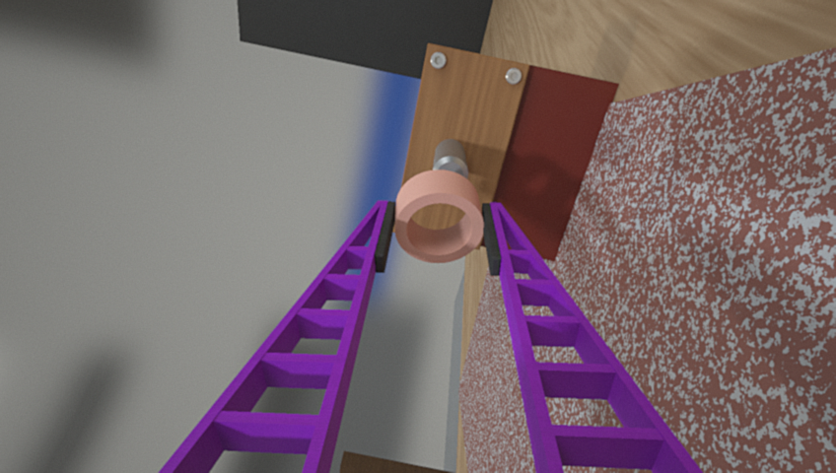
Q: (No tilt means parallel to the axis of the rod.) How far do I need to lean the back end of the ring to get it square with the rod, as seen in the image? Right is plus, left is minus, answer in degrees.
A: -4.0°

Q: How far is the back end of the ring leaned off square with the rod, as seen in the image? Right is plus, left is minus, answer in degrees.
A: 4.0°

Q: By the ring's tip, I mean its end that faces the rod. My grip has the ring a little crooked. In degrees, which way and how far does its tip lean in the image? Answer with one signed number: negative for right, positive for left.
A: 4.0°

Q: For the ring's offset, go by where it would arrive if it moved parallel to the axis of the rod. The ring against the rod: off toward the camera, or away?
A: away

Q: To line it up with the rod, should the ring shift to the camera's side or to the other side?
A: the camera's side

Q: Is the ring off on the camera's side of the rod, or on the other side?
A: the other side

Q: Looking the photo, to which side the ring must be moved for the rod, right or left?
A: Right

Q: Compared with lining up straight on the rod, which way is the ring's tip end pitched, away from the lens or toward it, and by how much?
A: Toward the lens, 16.7°

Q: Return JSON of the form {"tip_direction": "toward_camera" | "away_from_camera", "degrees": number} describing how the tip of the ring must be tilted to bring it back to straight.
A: {"tip_direction": "away_from_camera", "degrees": 16.7}
